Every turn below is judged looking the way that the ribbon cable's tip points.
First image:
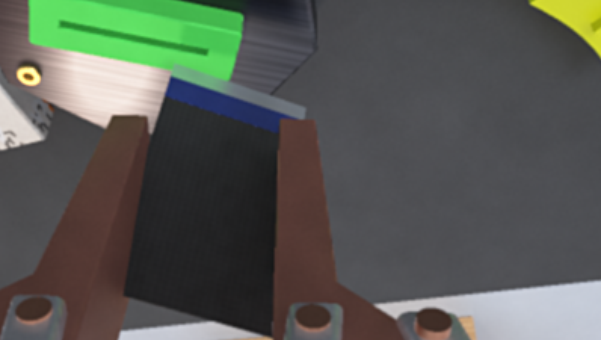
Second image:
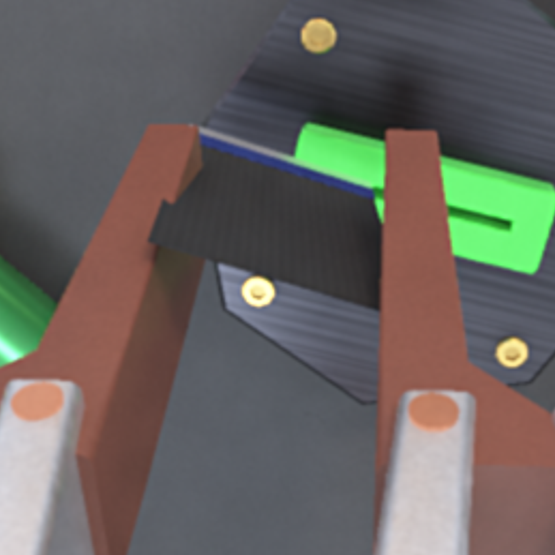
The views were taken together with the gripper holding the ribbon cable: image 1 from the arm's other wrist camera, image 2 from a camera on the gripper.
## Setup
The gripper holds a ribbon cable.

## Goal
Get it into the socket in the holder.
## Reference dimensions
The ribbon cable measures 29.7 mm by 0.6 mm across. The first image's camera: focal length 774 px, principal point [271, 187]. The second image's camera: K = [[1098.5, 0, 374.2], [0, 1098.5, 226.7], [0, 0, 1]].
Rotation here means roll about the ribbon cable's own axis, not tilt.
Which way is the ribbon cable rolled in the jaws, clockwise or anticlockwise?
Clockwise
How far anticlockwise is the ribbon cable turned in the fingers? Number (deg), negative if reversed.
-18
